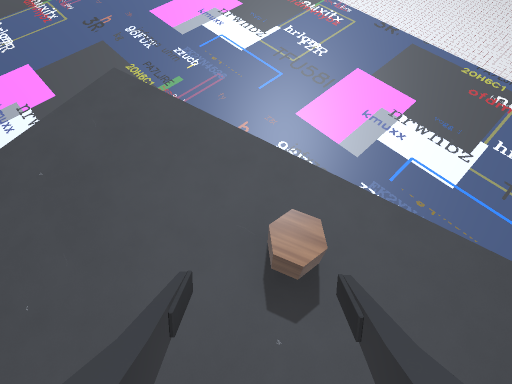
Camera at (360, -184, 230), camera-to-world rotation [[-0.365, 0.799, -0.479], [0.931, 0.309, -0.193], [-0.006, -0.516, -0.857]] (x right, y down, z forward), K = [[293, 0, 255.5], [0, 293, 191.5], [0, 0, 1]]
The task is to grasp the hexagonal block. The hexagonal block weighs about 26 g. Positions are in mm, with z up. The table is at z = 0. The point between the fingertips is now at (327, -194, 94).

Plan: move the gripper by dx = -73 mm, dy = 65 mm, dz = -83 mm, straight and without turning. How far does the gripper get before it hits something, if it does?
About 88 mm

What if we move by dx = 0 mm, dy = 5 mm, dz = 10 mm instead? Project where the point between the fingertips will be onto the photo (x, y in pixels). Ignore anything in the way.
(276, 281)

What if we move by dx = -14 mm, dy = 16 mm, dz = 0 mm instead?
(307, 266)

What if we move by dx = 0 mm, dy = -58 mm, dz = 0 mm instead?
(155, 239)

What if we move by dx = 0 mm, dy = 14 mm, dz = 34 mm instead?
(303, 273)

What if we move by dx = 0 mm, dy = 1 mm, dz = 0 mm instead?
(265, 283)

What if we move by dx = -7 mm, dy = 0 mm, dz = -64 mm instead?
(266, 296)

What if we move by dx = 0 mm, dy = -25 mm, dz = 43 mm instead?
(198, 224)
